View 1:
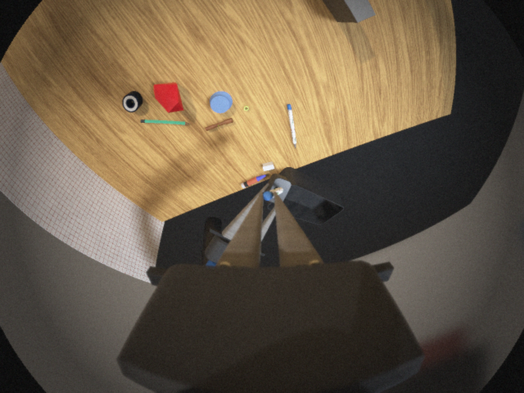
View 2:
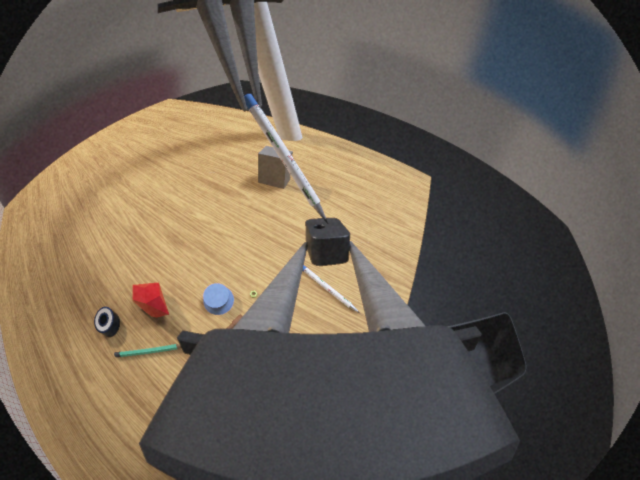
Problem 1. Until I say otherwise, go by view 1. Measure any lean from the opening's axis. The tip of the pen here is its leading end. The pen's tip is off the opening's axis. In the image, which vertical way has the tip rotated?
Down

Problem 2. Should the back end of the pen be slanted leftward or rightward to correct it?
It should be slanted rightward.

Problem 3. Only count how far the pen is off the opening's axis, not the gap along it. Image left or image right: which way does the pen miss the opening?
Image right

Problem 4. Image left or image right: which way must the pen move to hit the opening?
Image left

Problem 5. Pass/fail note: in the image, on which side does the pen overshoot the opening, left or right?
Right
